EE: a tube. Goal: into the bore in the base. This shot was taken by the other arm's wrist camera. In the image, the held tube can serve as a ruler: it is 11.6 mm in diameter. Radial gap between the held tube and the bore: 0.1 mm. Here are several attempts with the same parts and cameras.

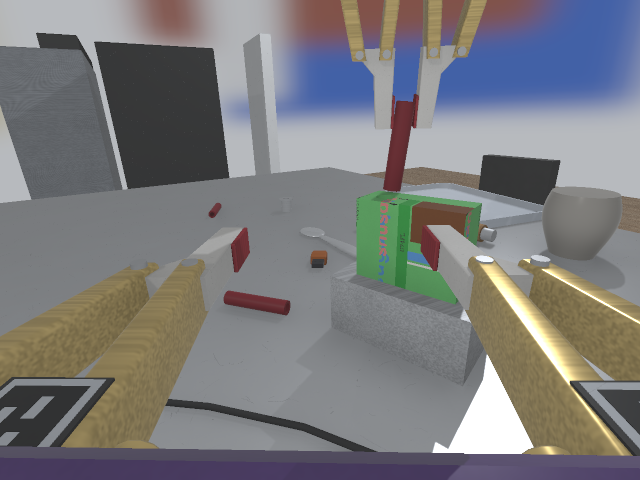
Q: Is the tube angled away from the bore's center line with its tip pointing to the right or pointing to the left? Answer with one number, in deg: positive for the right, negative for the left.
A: -7
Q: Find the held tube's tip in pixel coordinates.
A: (391, 189)

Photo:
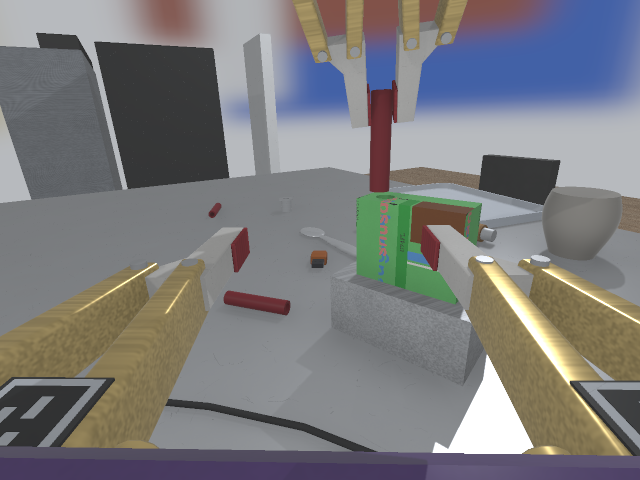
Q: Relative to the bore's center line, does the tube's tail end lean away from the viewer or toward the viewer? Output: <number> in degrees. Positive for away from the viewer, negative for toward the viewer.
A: 0
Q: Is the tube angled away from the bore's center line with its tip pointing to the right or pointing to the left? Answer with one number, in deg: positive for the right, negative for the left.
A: 0
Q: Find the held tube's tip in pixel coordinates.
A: (379, 190)

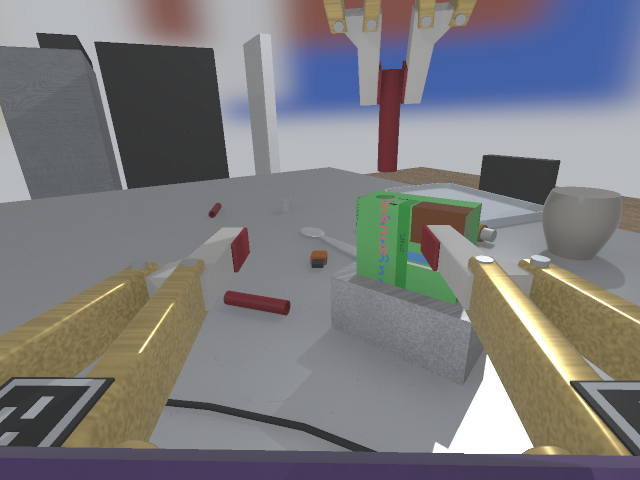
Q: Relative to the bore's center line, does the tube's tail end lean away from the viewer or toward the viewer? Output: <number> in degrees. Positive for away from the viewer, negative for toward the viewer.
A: -3
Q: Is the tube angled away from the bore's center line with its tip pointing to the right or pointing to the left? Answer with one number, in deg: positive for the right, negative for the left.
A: 0
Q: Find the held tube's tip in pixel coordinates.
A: (387, 170)

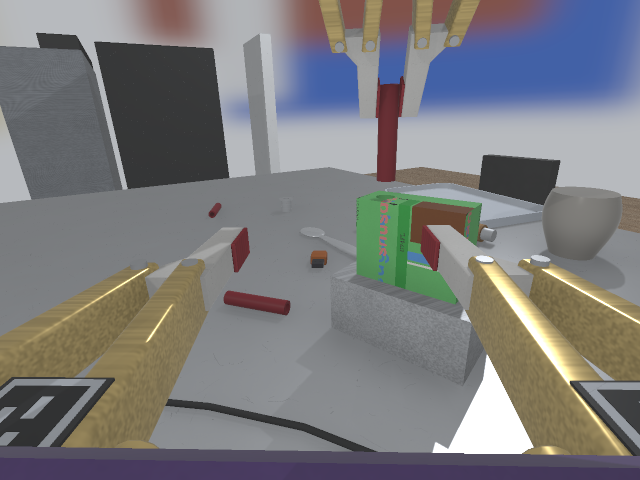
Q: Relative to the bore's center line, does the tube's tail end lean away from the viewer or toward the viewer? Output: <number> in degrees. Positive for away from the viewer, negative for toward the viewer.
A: 0
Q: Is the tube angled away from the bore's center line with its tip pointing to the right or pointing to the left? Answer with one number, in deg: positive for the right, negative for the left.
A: 0
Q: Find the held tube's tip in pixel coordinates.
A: (385, 180)

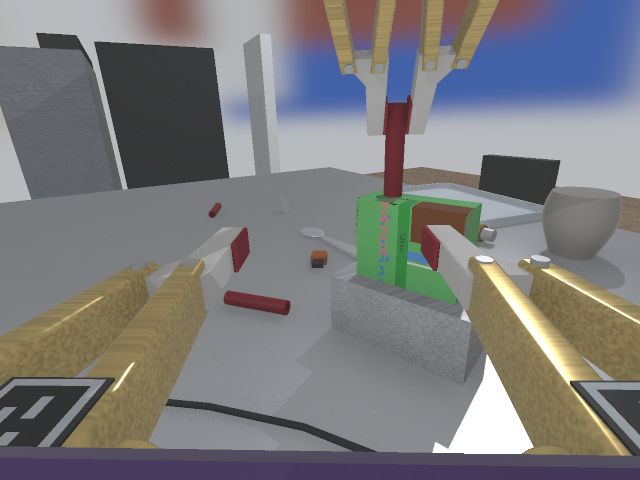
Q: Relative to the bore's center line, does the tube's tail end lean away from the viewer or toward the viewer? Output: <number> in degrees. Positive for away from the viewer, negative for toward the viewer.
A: 0
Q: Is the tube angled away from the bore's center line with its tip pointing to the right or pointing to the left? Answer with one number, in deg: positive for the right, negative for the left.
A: 0
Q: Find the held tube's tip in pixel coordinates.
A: (392, 195)

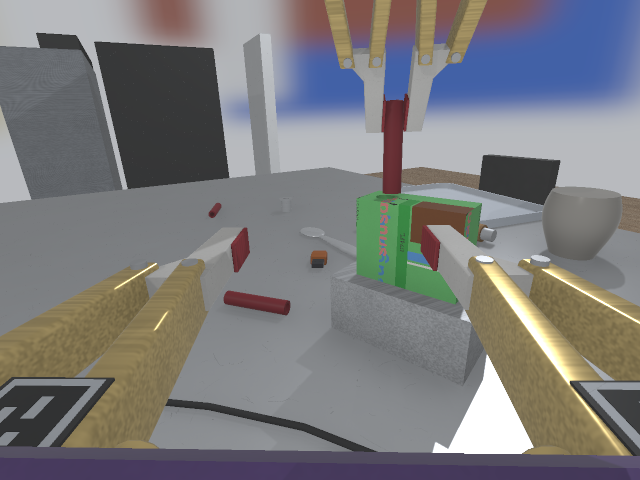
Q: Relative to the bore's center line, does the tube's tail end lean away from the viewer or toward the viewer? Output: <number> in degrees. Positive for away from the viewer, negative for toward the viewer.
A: +6
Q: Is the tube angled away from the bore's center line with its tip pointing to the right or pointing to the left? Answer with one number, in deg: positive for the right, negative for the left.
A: +1
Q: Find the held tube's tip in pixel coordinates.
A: (391, 193)

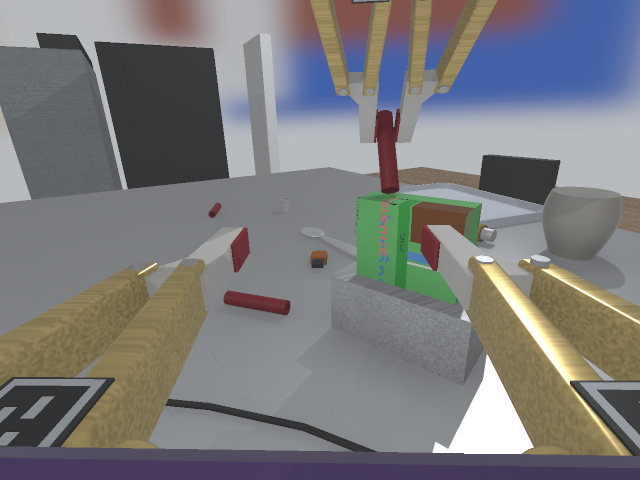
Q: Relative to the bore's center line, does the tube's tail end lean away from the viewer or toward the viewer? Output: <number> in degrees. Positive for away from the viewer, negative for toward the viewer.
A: +33
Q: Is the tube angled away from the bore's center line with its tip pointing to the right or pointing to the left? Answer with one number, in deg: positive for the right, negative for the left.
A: +7
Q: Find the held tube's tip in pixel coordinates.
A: (390, 190)
